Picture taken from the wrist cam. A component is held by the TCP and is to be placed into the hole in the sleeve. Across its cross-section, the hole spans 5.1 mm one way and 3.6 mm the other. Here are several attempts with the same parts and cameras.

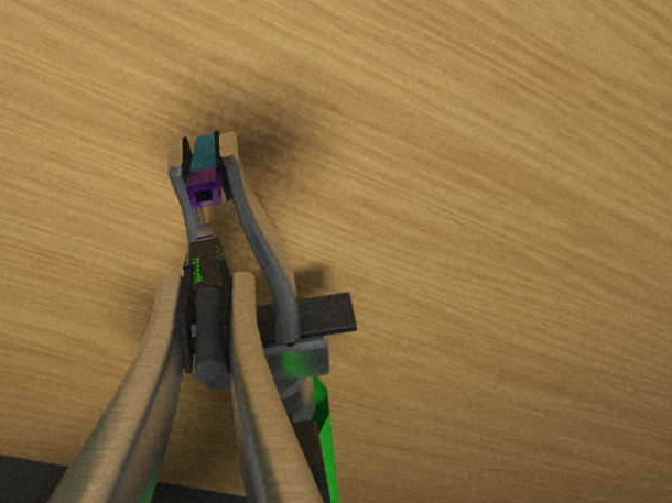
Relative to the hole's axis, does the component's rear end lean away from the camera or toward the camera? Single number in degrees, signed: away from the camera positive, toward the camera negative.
-1
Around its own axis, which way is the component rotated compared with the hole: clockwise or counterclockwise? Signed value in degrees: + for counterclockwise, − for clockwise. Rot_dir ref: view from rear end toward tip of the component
-1
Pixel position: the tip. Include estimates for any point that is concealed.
[205, 228]

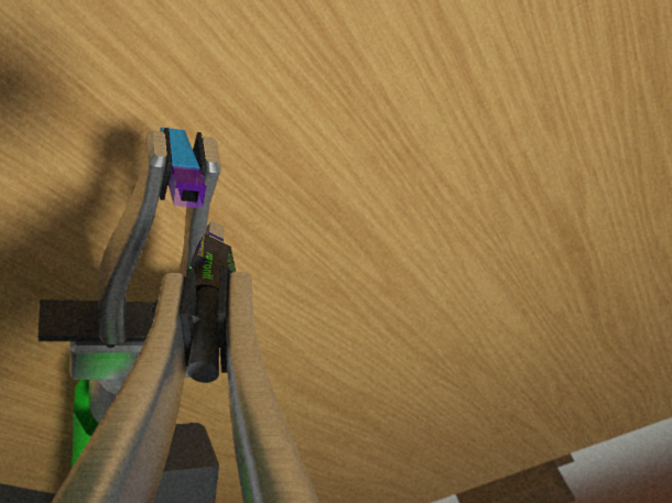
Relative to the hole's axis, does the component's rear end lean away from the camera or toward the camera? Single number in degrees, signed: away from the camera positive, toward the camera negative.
-6
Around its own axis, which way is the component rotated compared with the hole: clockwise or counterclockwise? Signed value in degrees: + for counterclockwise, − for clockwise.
-17
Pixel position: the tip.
[215, 227]
